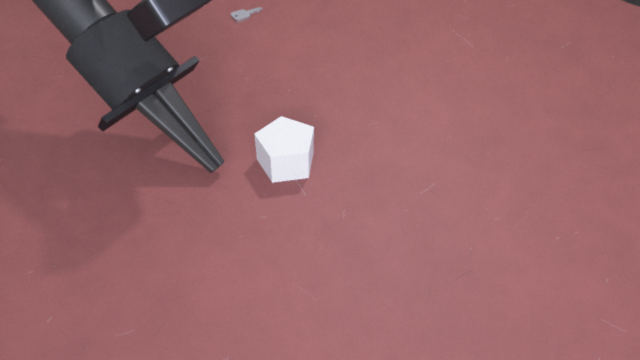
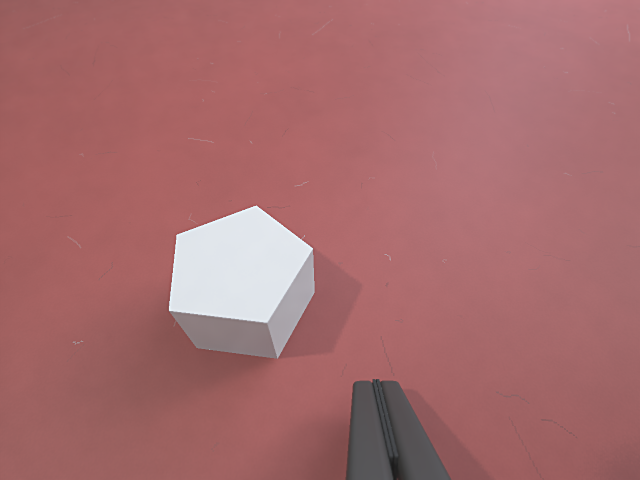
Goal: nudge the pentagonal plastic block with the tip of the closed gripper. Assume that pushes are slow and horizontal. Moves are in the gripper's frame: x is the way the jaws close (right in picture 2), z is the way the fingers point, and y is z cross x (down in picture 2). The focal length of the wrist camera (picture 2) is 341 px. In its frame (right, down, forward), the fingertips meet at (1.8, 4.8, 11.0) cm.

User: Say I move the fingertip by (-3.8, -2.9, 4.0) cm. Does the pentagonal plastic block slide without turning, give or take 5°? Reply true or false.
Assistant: false
